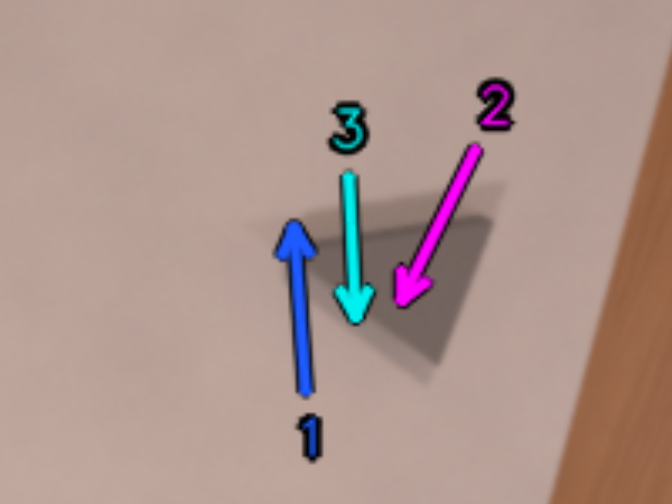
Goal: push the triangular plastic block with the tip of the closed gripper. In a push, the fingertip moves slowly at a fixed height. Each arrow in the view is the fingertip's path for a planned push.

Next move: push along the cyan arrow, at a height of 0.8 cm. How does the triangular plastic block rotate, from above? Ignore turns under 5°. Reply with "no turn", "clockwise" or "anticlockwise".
anticlockwise
